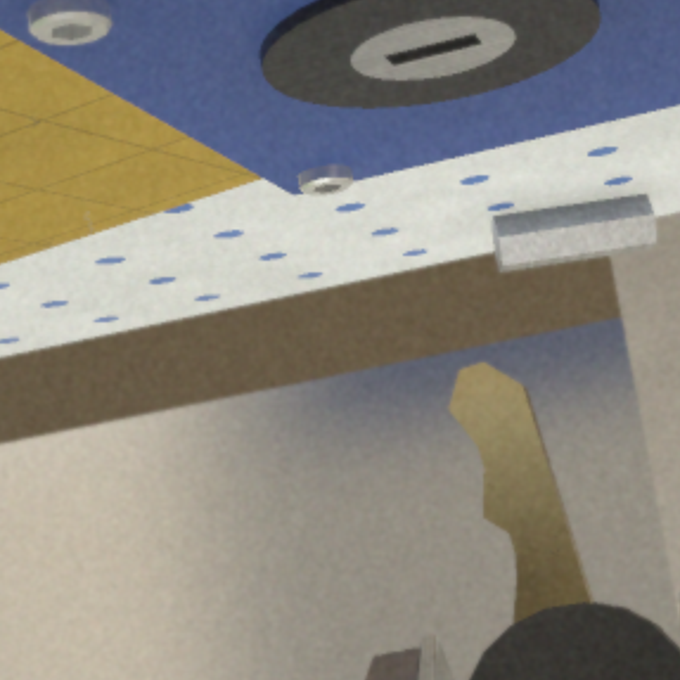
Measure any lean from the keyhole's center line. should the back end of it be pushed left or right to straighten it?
left
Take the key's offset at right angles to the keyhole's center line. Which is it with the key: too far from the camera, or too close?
Too far from the camera, 14 mm.
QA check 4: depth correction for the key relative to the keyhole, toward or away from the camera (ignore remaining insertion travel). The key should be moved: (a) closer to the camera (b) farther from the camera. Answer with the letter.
a
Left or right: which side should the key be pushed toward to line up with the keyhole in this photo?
right
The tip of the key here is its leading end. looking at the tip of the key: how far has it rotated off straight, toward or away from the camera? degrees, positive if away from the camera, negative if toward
+2.5°
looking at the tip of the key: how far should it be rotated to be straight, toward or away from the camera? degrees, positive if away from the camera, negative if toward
-2.5°
